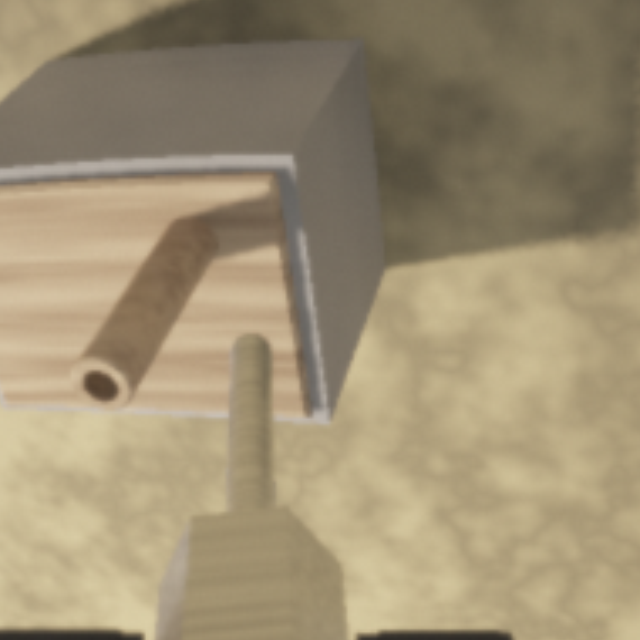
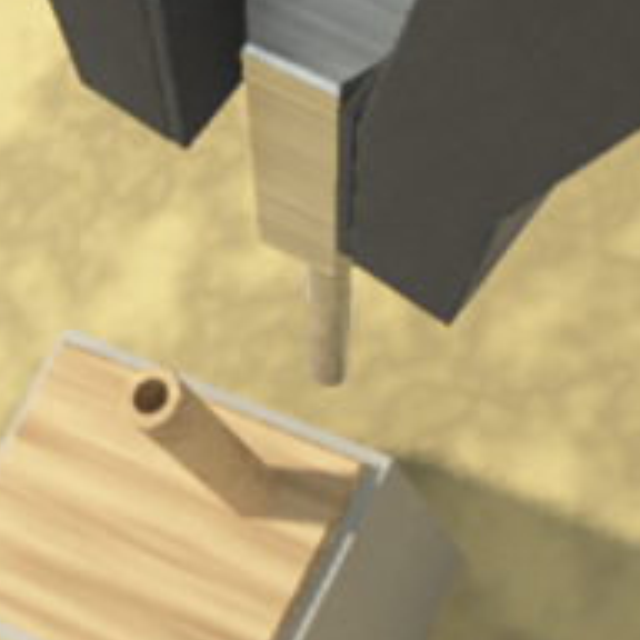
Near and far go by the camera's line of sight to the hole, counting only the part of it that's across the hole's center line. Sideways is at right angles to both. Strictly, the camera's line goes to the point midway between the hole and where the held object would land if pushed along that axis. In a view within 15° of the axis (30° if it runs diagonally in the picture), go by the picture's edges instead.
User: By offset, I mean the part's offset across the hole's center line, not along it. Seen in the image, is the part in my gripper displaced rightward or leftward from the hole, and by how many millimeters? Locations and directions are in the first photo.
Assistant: Rightward, 14 mm
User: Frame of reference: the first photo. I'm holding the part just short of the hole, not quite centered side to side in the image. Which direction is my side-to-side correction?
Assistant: Leftward.
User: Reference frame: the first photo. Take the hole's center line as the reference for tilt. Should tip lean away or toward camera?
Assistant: toward
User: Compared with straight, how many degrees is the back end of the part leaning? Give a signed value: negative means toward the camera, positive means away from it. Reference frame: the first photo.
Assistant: -15°
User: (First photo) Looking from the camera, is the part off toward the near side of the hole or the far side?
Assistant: Near side
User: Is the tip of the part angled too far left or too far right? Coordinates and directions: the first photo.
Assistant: Too far left
